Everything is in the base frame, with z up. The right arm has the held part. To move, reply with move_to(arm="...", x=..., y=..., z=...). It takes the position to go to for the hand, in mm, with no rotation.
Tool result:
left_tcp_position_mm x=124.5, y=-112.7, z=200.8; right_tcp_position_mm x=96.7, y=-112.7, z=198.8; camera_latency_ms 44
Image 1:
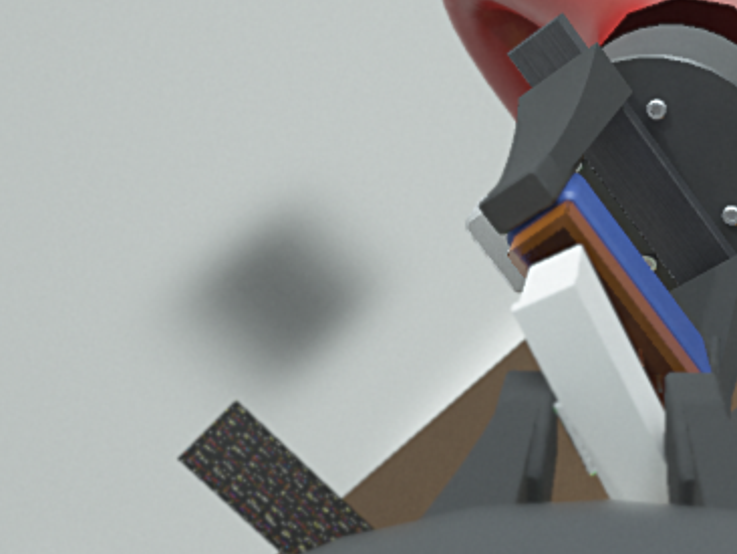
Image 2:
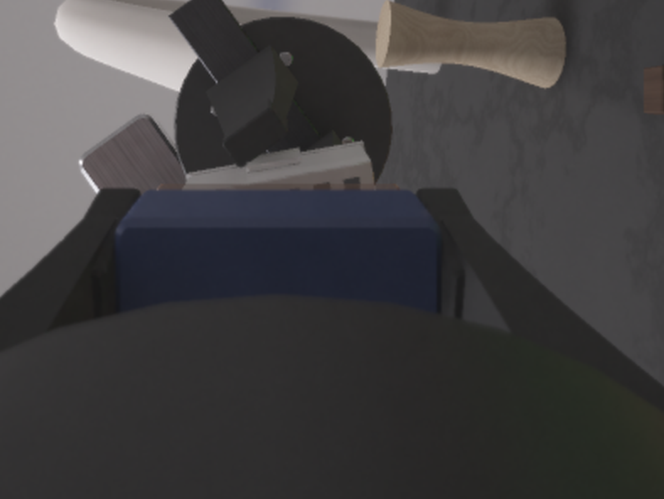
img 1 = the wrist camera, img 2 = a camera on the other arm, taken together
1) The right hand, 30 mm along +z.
move_to(arm="right", x=96.7, y=-112.7, z=228.8)
